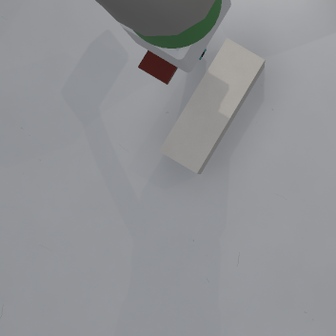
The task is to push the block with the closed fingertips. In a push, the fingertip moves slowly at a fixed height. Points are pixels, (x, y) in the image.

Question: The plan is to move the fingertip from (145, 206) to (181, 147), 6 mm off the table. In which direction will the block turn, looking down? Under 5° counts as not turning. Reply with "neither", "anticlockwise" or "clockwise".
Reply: neither
